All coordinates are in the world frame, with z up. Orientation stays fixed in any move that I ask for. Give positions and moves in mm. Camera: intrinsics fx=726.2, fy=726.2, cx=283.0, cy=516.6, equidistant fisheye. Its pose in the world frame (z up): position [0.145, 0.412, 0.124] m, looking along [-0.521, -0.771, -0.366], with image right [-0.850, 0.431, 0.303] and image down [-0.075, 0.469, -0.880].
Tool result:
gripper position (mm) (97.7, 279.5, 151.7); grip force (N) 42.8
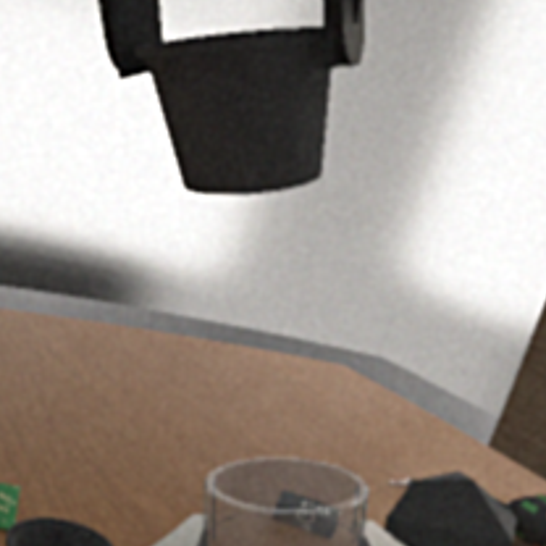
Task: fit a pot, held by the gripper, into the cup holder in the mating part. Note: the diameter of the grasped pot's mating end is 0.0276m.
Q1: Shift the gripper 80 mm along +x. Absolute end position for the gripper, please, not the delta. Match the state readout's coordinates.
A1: (177.7, 279.5, 151.7)
